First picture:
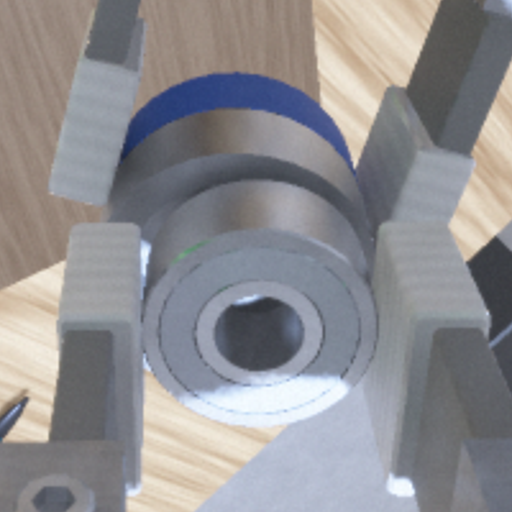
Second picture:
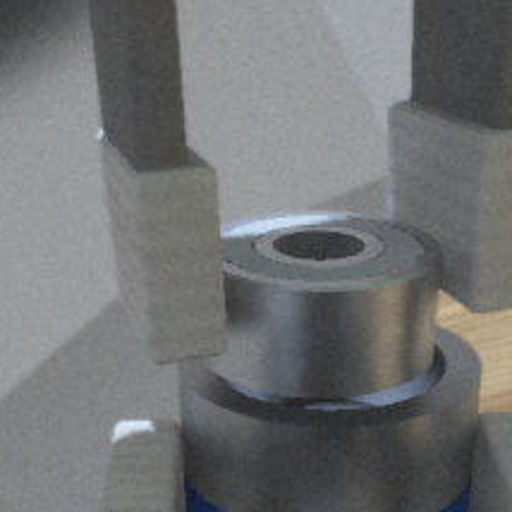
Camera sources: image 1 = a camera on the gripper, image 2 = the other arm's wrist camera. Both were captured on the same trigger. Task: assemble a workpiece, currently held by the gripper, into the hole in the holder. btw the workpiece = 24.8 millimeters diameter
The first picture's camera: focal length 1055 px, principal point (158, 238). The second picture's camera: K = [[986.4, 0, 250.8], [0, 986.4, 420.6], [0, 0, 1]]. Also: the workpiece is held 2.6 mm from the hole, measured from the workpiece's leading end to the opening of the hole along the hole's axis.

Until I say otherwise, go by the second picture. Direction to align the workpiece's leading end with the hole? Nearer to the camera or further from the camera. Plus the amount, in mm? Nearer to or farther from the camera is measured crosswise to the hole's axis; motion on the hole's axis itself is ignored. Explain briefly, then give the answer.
The second picture: leading end at (316, 346), hole at (328, 358)
The first picture: leading end at (254, 278), hole at (234, 282)
Let g be the gap along the axis, d the offset away from the second picture's camera, and s the offset to the right in the second picture
s ≈ -1.3 mm
In the second picture it looks 1.3 mm out along the axis: 0.92 g + 0.4 d = 1.3
In the first picture it looks -0.3 mm out along the axis: 0.54 g + 0.77 d - 0.34 s = -0.3
Solving: g = 2.6 mm, d = -2.8 mm
=> 2.8 mm further
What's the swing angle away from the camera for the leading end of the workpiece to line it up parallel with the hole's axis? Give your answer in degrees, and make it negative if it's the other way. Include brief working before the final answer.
If it were straight, the workpiece would be seen about 67° from end-on
It's seen about 66° from end-on
Its tail end leans 67 - 66 = 1° nearer to the camera, so its leading end points further from the camera
=> -1
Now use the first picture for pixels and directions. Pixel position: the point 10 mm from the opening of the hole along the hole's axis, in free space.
(236, 332)
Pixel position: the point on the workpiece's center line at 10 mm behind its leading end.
(258, 328)
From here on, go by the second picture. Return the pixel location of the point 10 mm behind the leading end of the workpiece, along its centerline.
(318, 256)
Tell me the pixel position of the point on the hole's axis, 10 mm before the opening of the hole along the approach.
(330, 271)
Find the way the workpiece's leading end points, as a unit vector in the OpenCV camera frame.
[0.01, 0.88, 0.47]
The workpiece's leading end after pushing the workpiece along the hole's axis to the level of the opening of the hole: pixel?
(315, 368)
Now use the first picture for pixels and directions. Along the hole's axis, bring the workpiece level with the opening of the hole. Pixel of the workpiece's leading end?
(254, 266)
